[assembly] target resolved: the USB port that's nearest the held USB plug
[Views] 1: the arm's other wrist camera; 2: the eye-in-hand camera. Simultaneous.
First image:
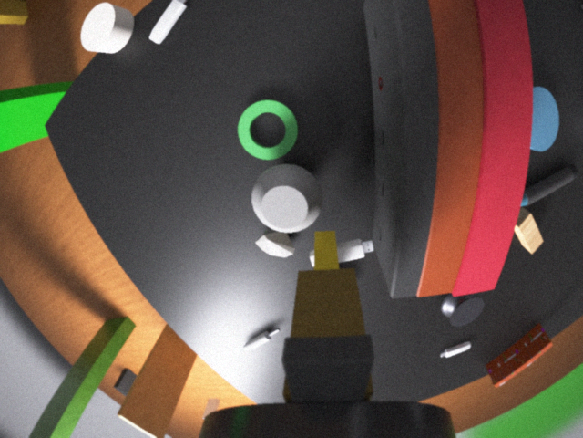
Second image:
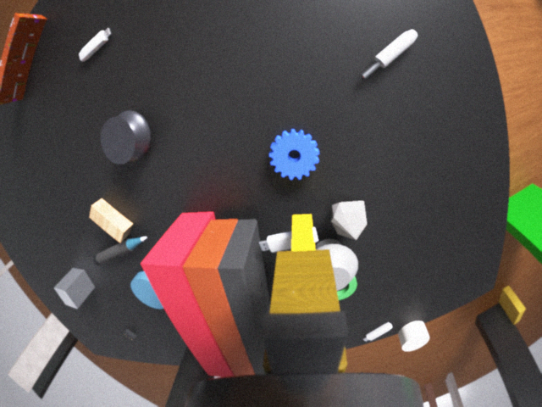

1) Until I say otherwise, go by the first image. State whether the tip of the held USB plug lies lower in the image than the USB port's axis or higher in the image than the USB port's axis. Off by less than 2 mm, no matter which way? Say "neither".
lower

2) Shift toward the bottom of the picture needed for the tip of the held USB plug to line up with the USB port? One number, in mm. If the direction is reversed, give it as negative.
-6.4

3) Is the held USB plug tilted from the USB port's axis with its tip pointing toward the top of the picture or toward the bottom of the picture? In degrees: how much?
up, 10°

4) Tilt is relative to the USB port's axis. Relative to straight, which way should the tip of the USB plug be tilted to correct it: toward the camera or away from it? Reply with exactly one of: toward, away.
away

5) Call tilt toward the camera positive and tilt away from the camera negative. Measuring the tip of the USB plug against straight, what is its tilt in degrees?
+6°

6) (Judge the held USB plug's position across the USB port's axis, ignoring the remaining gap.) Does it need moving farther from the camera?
No.

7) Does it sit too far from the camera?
Yes.

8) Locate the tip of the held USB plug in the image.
(372, 245)

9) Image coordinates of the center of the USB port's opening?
(380, 234)

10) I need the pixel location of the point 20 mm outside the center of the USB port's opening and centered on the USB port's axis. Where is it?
(349, 236)

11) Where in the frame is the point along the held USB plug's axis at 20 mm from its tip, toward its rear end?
(343, 252)

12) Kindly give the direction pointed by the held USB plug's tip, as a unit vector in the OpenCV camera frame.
[0.95, -0.24, -0.21]

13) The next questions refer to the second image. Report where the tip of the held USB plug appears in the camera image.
(260, 246)

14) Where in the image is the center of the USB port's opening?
(256, 257)

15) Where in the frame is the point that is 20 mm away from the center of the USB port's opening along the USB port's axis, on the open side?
(283, 256)

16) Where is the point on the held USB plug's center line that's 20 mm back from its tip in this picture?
(286, 240)

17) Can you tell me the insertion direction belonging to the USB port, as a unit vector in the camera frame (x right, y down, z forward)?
[-0.99, 0.05, 0.13]

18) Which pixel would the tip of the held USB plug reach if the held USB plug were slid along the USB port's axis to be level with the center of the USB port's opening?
(255, 246)

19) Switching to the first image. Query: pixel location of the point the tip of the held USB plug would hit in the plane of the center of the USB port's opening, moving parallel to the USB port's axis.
(379, 244)

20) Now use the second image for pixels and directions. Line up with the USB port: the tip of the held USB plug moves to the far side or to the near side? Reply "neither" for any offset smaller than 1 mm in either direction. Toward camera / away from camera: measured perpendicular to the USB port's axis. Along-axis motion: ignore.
far side

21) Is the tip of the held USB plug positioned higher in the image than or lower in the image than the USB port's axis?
higher
